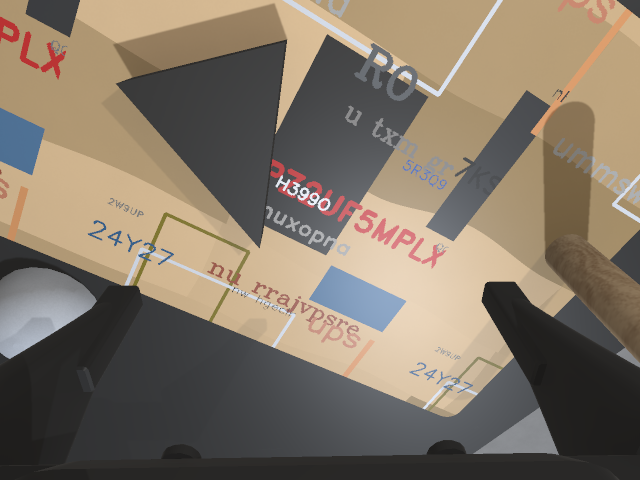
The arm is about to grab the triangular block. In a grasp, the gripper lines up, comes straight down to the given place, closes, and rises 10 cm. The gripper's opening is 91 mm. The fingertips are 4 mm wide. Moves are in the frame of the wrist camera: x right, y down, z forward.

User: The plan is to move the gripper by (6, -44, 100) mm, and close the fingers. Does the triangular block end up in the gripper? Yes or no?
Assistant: No

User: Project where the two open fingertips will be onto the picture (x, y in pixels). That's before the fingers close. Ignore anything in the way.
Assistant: (236, 179) and (420, 178)

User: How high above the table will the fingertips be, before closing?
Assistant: 6 mm
